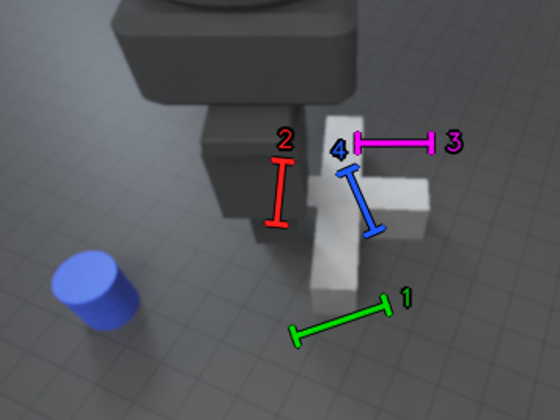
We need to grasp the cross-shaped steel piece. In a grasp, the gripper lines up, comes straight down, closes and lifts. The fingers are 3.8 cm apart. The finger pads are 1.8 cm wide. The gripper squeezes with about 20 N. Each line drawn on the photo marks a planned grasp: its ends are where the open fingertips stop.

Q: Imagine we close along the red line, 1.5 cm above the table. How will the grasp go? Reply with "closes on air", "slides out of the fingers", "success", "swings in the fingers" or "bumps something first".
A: success
